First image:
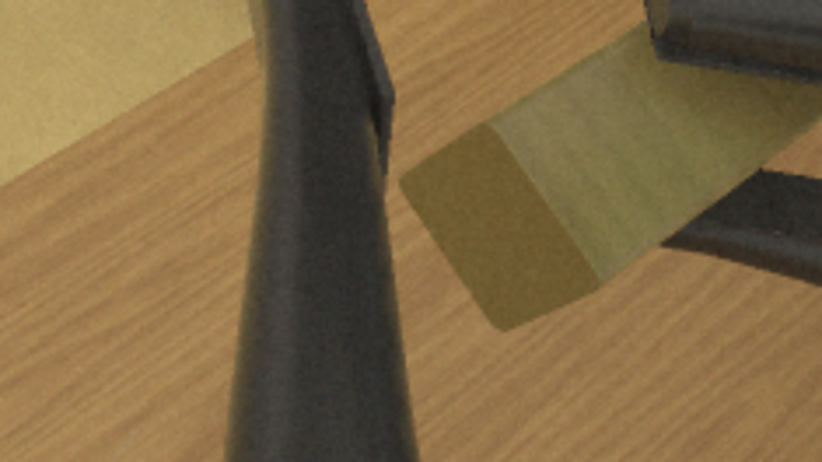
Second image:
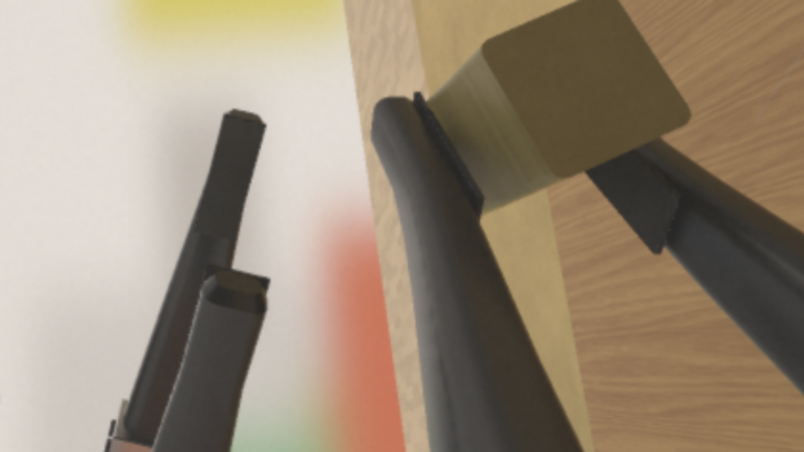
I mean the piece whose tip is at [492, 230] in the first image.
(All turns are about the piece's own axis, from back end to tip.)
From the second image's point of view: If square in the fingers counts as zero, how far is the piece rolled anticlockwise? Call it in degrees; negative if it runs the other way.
22.9
